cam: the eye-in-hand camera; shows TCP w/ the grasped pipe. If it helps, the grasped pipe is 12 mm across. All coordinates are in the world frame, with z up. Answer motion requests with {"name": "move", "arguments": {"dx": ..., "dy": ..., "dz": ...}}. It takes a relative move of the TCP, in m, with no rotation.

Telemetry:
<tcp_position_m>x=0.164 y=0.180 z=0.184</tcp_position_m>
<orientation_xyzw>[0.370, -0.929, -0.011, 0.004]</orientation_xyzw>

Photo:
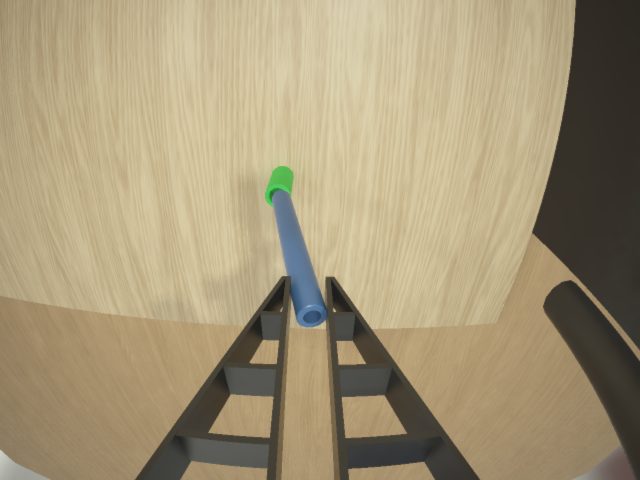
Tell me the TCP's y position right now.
0.180
